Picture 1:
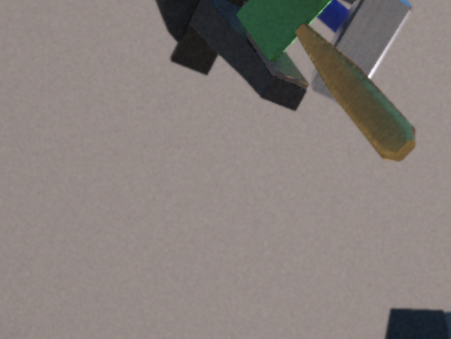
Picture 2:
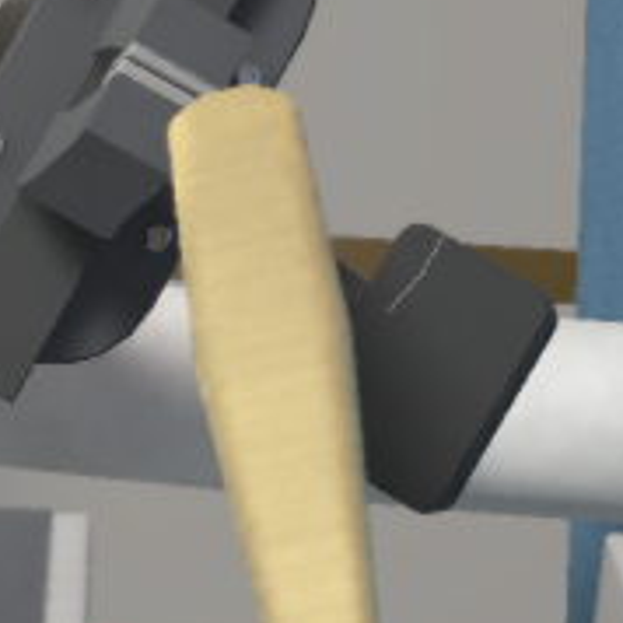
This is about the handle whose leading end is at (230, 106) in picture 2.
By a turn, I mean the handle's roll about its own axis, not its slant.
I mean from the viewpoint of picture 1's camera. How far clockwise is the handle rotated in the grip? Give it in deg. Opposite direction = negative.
16

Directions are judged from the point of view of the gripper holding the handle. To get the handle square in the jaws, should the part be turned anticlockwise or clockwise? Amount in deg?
Clockwise, 16 degrees

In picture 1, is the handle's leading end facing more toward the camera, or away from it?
Toward

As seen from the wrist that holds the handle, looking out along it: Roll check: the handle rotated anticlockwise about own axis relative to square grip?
Yes
